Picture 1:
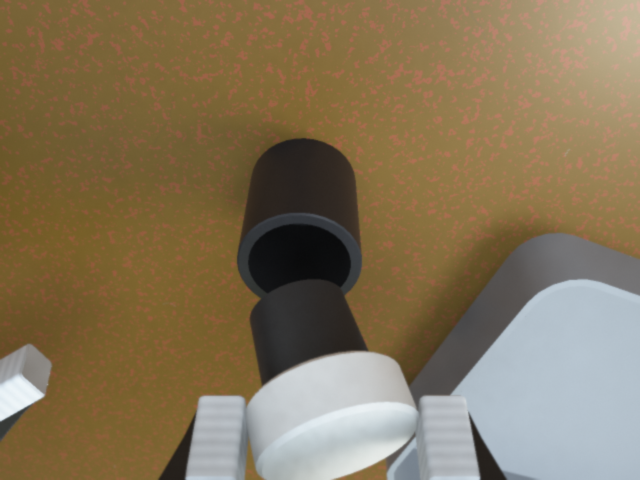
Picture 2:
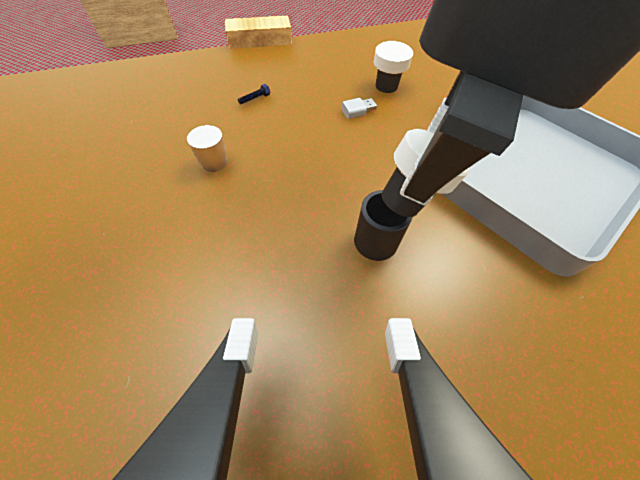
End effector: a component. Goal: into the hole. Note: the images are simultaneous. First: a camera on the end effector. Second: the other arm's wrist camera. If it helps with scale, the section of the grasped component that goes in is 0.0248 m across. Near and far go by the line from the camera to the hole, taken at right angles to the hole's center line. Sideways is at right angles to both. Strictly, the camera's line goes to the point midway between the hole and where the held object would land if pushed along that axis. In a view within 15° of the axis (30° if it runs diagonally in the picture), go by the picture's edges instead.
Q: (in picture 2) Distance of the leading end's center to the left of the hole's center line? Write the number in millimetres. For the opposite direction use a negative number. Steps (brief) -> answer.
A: Leading end at [400, 201], hole at [387, 209]
Gap along the axis ≈ 10.2 mm
Pushed straight in, it lands at [395, 212]
Its miss has a component of 9.1 px right
Scale that way ≈ 1.72 px/mm
Offset = 9.1 / 1.72 = 5.3 mm
So: -5.3
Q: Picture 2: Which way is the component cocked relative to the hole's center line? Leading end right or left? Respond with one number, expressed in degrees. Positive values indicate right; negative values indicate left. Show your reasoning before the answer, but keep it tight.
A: Leading end at [400, 201]
10 mm back along its center line: [410, 188]
If it were straight, that would be at [404, 190]
The difference has a component of 4.5 px right
At about 1.92 px/mm, that's 4.5 / 1.92 = 2.3 mm
Its rear end leans asin(2.3 / 10) = 13° that way, so its leading end points left
So: -13
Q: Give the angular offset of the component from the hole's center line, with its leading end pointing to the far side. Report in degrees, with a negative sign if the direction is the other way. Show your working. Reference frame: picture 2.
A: Leading end at [400, 201]
10 mm back along its center line: [410, 188]
If it were straight, that would be at [404, 190]
The difference has a component of 3.7 px to the far side
At about 1.39 px/mm, that's 3.7 / 1.39 = 2.7 mm
Its rear end leans asin(2.7 / 10) = 16° that way, so its leading end points to the near side
So: -16
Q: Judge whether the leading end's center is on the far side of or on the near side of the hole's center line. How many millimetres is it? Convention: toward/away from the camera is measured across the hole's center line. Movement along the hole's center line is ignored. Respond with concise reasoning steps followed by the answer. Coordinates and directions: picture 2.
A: Picture 2: leading end at [400, 201], hole at [387, 209]
Picture 1: leading end at [297, 309], hole at [299, 265]
Let g be the gap along the axis, d the offset away from picture 2's camera, and s the offset to the right in picture 2
s ≈ 5.3 mm
In picture 2 it looks 6.0 mm out along the axis: 0.64 g + 0.77 d - 0.02 s = 6.0
In picture 1 it looks 0.0 mm across the axis (right is positive): 0.99 d + 0.11 s = 0.0
Solving: g = 10.2 mm, d = -0.6 mm
So: 0.6 mm to the near side
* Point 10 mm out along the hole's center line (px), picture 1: [298, 292]
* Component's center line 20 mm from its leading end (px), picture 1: [320, 384]
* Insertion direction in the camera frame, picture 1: [-0.01, -0.60, 0.80]
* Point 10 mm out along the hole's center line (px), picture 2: [391, 198]
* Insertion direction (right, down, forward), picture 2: [-0.02, 0.52, 0.85]
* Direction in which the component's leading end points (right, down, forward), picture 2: [-0.34, 0.62, 0.71]
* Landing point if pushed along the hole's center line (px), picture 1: [298, 281]
